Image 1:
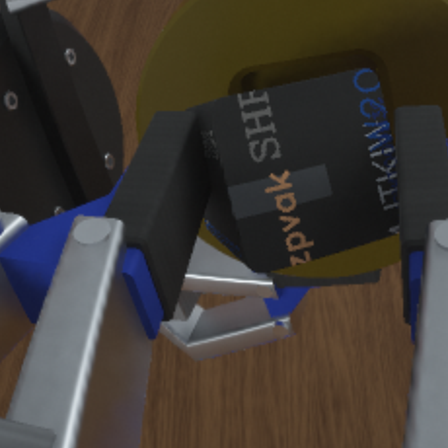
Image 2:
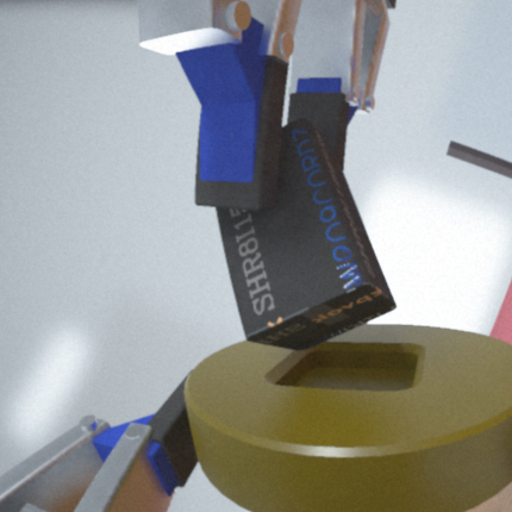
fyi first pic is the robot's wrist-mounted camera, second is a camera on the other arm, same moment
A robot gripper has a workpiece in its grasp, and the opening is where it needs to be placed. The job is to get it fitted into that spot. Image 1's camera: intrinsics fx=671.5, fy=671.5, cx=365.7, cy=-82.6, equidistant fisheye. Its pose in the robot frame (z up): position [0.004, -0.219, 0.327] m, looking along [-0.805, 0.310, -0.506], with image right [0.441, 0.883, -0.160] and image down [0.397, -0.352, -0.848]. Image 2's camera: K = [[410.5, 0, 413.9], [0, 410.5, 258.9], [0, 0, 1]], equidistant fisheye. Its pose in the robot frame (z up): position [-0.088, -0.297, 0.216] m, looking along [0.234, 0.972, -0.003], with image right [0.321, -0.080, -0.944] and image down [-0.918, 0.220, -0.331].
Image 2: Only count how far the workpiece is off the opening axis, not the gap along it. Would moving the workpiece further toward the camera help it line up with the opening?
No
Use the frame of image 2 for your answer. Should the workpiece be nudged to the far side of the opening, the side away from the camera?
Yes
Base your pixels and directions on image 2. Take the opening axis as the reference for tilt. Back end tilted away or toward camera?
away
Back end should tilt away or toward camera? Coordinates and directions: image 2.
toward
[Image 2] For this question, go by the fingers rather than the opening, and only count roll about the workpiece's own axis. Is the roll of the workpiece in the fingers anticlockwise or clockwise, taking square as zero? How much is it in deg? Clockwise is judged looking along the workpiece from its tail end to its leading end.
Anticlockwise, 12 degrees
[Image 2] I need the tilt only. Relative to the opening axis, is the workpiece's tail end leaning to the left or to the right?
Left
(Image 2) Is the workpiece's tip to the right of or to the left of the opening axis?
Left
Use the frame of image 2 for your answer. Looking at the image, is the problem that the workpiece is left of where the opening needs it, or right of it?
It's left of it.
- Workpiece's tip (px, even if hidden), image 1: [256, 160]
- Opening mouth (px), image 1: [317, 129]
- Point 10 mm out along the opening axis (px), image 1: [317, 152]
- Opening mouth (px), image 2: [351, 361]
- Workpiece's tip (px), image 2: [328, 323]
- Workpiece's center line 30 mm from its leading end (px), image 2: [288, 199]
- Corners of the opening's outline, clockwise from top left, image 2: [266, 380], [310, 342], [419, 345], [410, 387]
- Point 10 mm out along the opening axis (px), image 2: [349, 319]
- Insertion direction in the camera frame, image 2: [0.02, 1.00, 0.08]
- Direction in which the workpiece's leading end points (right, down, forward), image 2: [0.38, 0.87, -0.32]
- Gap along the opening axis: 11.9 mm
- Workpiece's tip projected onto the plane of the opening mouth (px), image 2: [332, 380]
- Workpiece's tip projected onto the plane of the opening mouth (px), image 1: [260, 132]
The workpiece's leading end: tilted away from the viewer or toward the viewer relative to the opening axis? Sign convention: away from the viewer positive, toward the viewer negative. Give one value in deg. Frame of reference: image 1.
+29
